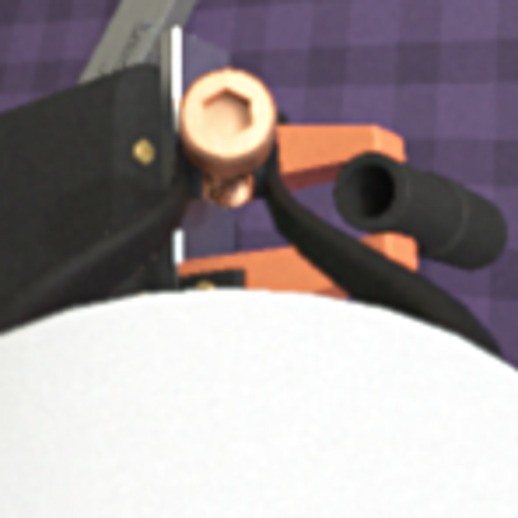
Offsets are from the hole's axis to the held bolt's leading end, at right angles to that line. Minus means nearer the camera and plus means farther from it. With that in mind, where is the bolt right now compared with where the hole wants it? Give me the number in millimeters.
+30 mm
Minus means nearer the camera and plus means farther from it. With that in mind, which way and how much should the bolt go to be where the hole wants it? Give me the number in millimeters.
-30 mm
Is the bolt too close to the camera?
No.
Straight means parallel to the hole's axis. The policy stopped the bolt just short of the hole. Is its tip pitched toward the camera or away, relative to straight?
Its tip is pitched away from the camera.
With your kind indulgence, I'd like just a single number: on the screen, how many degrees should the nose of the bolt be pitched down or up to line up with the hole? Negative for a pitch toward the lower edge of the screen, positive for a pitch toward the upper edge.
+13°
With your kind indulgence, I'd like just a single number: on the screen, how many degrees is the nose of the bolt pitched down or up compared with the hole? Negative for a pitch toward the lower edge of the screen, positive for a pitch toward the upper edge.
-13°
